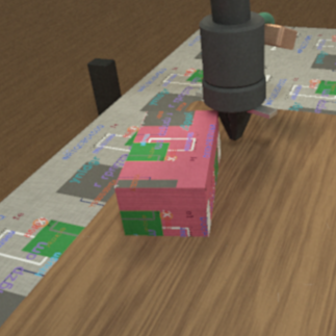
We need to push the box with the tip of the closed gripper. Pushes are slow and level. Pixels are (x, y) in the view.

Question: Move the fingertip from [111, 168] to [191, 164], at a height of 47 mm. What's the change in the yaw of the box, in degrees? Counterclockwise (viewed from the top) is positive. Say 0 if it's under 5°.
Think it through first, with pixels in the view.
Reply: In the view, it goes mostly right.
The center of mass is at [174, 168]. Projected to the push's height, it's at [173, 154].
The push's line passes below the center of mass.
Pushing right, below the center of mass, turns it counterclockwise.
Answer: 37
